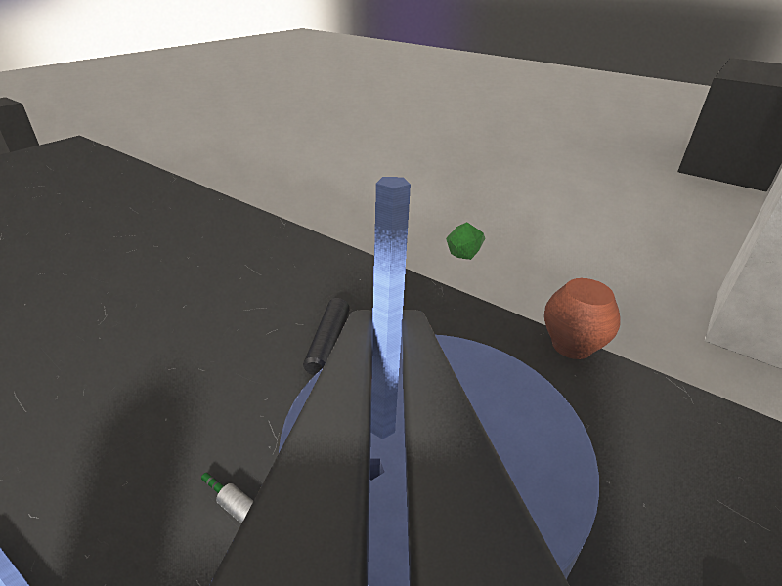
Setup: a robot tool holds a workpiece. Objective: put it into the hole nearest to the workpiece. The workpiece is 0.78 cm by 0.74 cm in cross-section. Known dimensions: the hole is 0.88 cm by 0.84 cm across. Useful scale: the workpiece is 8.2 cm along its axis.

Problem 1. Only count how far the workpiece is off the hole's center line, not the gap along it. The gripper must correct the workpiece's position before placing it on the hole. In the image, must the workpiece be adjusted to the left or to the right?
To the left

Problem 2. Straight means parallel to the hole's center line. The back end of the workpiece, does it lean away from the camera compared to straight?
Yes
